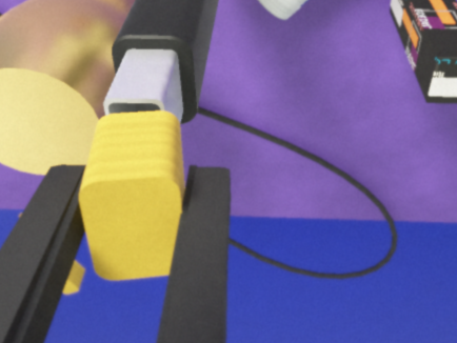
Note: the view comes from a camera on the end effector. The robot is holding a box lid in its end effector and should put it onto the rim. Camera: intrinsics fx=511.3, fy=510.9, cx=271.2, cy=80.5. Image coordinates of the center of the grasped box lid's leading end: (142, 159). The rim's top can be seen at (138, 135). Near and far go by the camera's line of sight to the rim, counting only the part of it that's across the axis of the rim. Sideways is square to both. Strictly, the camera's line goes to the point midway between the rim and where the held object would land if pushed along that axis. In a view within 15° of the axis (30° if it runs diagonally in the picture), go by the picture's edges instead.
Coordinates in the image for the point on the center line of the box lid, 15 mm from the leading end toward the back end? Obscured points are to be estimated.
(137, 211)
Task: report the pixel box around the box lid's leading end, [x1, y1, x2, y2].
[93, 108, 186, 205]
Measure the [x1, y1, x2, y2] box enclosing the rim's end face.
[102, 97, 171, 168]
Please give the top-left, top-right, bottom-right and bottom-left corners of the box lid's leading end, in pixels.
(93, 114), (178, 108), (186, 199), (110, 205)
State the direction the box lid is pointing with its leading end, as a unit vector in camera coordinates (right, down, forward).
[-0.15, -0.50, 0.86]
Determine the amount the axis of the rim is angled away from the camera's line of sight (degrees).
43°
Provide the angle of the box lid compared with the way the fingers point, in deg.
10°
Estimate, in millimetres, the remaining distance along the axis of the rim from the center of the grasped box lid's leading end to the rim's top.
7.7 mm
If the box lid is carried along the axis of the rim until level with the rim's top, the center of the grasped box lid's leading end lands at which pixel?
(150, 134)
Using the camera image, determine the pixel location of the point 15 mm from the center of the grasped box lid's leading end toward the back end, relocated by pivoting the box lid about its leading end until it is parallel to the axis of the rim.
(125, 216)
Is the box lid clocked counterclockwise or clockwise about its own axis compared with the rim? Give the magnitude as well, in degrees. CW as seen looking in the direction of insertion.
clockwise, 1°
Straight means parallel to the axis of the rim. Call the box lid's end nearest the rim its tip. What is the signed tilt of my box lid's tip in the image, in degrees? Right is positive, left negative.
-6°
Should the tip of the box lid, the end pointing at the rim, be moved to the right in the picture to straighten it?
Yes
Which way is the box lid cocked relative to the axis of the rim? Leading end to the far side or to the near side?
far side
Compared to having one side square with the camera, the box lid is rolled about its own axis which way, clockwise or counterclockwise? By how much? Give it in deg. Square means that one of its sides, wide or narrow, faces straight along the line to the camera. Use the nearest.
counterclockwise, 10°
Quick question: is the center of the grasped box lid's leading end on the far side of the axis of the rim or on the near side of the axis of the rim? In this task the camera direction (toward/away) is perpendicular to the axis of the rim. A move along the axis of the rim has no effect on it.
near side
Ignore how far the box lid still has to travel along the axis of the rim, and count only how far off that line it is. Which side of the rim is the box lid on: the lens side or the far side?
the lens side
